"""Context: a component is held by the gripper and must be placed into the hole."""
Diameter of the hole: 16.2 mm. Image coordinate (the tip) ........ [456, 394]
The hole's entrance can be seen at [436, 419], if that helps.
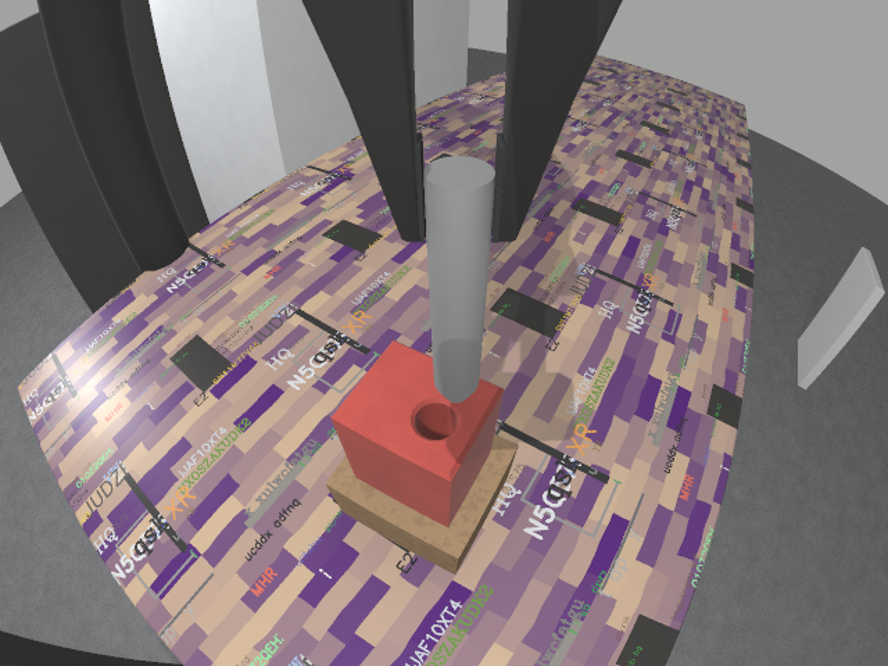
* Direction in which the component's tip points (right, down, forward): [0.00, 0.65, 0.76]
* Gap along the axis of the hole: 7.5 mm
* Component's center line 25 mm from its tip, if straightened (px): [458, 351]
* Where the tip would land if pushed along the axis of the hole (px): [455, 405]
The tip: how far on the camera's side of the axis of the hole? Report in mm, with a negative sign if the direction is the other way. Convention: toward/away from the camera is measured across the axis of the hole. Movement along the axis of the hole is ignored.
-6.4
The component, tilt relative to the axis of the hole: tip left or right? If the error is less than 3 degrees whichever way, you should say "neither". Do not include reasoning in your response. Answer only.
neither
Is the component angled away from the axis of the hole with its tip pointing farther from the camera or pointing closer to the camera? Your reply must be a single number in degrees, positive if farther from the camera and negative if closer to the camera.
1
